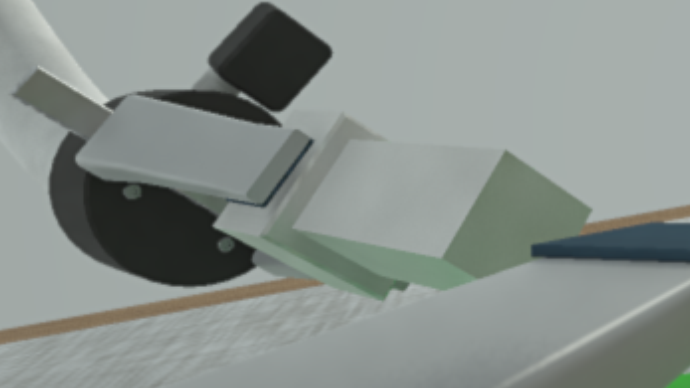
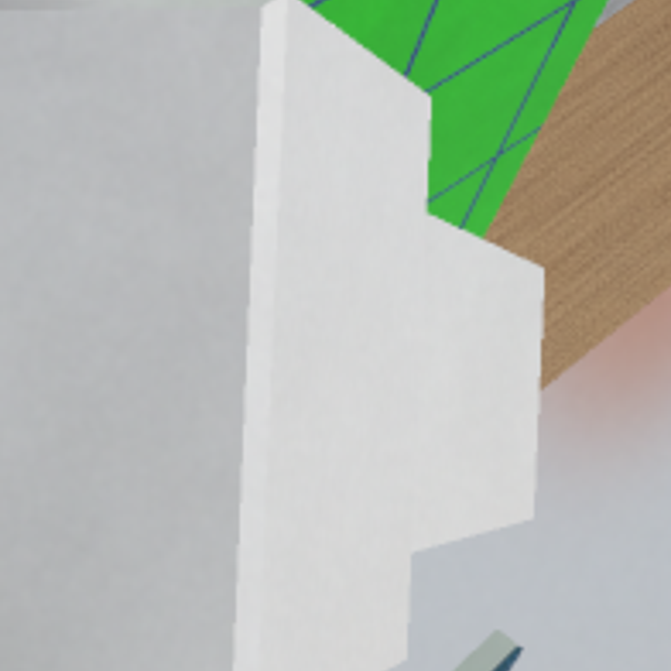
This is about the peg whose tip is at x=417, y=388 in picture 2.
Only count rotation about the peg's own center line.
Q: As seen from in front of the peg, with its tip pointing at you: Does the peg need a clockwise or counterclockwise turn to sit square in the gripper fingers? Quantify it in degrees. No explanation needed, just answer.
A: 3° clockwise
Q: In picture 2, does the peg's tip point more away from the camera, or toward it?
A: Away
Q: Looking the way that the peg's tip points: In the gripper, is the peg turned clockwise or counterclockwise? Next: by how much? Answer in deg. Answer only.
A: 3° clockwise
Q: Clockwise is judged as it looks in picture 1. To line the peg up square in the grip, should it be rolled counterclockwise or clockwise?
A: Clockwise
